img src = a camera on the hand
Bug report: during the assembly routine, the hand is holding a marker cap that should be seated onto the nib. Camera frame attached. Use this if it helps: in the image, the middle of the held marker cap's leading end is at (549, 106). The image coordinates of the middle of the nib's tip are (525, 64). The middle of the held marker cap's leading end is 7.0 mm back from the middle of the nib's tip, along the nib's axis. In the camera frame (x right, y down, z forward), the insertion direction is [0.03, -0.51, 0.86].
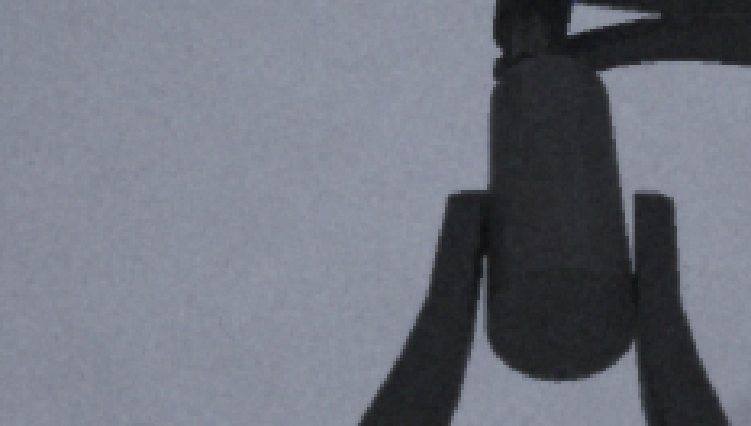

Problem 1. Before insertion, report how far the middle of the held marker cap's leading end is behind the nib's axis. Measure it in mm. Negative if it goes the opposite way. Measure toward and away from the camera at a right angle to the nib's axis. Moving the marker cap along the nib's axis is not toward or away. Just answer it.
+1.4
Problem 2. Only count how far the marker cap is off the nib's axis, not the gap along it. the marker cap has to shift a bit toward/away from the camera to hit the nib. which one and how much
toward, 1.4 mm
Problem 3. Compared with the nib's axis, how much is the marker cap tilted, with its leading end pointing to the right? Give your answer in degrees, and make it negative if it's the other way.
-5
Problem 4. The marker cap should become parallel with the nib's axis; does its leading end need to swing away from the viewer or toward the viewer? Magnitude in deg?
4 deg away
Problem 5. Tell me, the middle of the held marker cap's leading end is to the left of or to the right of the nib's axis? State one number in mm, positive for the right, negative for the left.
+3.3
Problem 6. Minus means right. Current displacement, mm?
-3.3 mm
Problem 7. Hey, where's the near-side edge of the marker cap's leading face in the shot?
(556, 53)
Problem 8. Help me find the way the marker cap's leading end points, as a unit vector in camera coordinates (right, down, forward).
[-0.05, -0.57, 0.82]
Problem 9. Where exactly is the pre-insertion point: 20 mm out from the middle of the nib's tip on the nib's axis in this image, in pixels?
(513, 147)
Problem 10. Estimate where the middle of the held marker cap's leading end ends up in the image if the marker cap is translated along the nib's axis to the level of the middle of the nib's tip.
(552, 78)
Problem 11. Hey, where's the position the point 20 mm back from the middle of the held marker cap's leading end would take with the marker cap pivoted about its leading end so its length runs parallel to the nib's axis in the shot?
(540, 199)
